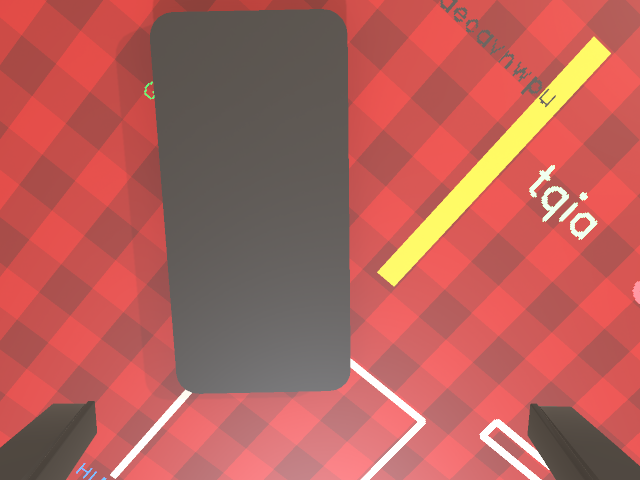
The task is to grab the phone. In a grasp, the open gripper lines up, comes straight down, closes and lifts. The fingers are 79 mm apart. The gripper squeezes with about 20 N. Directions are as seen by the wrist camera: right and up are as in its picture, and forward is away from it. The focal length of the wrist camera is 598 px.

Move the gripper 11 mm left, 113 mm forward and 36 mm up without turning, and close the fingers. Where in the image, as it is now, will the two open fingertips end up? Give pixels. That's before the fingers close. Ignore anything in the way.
(181, 229) and (393, 231)

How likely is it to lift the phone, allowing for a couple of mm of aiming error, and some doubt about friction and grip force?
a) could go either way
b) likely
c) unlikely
c

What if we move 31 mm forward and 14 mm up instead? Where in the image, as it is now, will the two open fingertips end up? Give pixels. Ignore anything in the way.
(145, 319) and (482, 322)

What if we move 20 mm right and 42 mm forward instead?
(236, 367) and (546, 369)

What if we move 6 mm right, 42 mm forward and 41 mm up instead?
(180, 203) and (492, 206)

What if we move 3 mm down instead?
(95, 432) and (527, 434)

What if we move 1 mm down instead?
(96, 423) and (528, 425)
